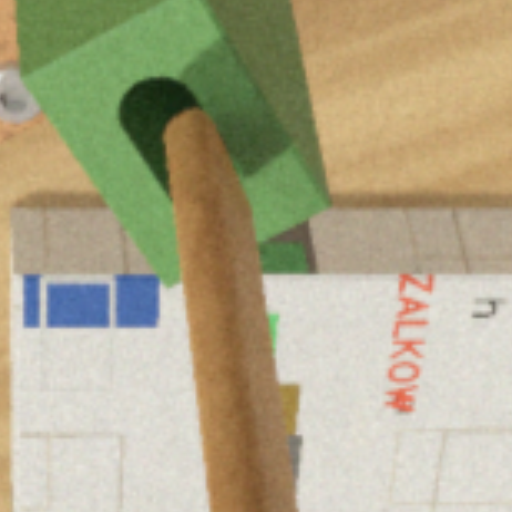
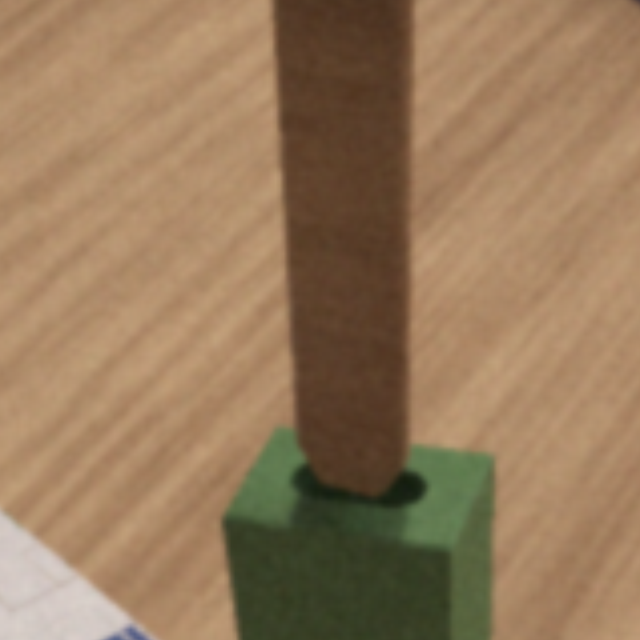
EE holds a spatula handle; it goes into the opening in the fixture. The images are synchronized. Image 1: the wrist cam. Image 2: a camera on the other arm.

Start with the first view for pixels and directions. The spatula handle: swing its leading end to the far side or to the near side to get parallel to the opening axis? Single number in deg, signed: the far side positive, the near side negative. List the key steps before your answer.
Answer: If it were straight, the spatula handle would be seen about 34° from end-on
It's seen about 32° from end-on
Its tail end leans 34 - 32 = 2° to the near side, so its leading end points to the far side
=> -2
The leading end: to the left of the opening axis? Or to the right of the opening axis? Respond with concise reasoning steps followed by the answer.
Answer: Leading end at (205,146), opening at (181,147)
Gap along the axis ≈ 1.6 mm
Pushed straight in, it lands at (203,134)
Its miss has a component of 23.7 px right
Scale that way ≈ 12.71 px/mm
Offset = 23.7 / 12.71 = 1.9 mm
=> Right
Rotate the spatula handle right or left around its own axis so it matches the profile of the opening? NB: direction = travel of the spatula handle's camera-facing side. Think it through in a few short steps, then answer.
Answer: Across its leading end, its midline runs from (191,151) to (219,140)
Matched to the opening, that would run from (192,153) to (218,139)
So it's rolled about 7° right
=> Left
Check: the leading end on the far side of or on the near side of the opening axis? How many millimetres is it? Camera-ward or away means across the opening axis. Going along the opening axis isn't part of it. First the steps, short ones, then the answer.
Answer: The first view: leading end at (205,146), opening at (181,147)
The second view: leading end at (352,482), opening at (358,483)
Let g be the gap along the axis, d the offset away from the first view's camera, and s the offset to the right in the first view
s ≈ 1.9 mm
In the first view it looks 0.1 mm out along the axis: 0.56 g + 0.83 d - 0.01 s = 0.1
In the second view it looks 0.1 mm out along the axis: 0.8 g + 0.4 d - 0.44 s = 0.1
Solving: g = 1.7 mm, d = -1.0 mm
=> Near side, 1.0 mm
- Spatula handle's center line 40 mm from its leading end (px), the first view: (250,475)
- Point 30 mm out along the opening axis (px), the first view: (216,394)
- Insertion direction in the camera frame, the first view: [-0.11, -0.77, 0.63]
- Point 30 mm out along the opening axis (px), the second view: (341,191)
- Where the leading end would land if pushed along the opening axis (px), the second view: (353,496)
